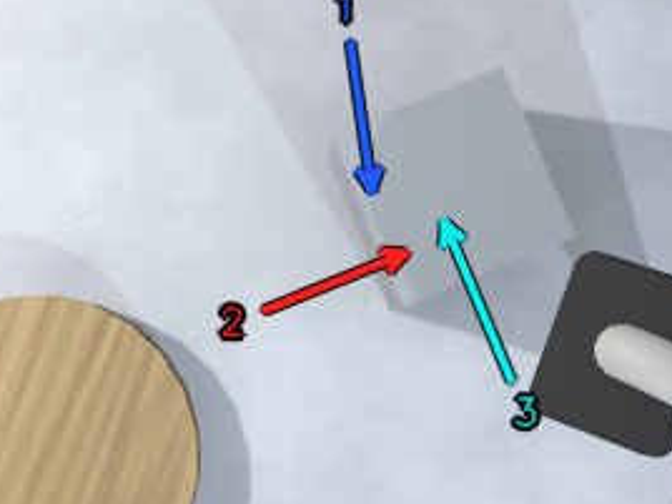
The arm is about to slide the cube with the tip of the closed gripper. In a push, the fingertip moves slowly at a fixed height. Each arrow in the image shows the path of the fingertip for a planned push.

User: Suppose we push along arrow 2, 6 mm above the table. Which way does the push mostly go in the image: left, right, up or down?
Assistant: right

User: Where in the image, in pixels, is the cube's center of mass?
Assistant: (443, 196)

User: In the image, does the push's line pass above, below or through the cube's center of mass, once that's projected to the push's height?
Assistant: Below it

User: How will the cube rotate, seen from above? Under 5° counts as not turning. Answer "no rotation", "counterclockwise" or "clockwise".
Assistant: counterclockwise
